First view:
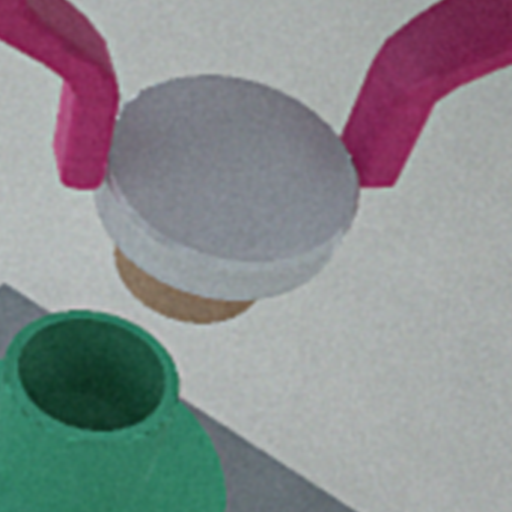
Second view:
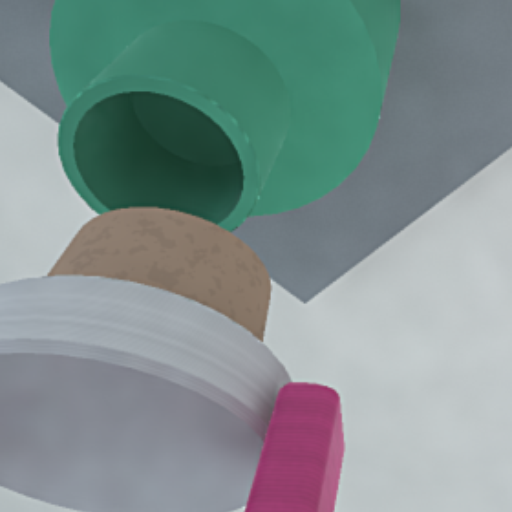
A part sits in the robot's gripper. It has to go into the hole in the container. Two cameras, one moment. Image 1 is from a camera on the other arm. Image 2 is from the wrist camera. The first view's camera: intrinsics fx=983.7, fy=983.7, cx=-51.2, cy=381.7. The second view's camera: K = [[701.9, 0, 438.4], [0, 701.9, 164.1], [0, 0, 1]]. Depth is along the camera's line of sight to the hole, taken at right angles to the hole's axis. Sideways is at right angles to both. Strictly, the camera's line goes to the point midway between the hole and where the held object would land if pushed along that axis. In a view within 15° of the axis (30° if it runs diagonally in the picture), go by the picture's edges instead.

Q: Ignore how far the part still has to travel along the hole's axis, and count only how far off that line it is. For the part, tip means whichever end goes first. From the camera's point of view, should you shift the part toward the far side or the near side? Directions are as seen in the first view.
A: The near side
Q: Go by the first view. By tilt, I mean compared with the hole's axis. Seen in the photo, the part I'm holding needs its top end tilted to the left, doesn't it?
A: Yes
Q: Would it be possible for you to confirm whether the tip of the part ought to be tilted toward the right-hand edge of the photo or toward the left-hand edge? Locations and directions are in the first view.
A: It ought to be tilted toward the right-hand edge.
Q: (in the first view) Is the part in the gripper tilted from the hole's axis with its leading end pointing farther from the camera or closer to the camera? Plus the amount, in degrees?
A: 9 degrees farther
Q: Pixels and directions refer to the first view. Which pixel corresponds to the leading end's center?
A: (189, 260)
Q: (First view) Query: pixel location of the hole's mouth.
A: (91, 372)
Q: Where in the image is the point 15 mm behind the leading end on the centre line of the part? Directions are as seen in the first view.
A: (212, 207)
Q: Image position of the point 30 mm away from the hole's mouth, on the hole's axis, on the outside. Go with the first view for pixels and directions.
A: (117, 267)
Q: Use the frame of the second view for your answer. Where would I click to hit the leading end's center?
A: (173, 275)
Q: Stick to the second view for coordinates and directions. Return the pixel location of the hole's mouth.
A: (159, 167)
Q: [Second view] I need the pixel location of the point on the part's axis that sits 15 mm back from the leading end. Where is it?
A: (136, 366)
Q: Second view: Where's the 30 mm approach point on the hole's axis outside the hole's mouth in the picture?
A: (84, 275)
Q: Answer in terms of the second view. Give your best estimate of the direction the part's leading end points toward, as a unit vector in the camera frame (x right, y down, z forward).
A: [0.04, -0.67, 0.74]
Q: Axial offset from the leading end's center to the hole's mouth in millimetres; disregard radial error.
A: 30.7 mm
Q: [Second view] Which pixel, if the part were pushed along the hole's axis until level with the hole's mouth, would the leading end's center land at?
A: (232, 164)
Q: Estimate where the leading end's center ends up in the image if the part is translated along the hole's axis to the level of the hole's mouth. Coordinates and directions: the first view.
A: (155, 367)
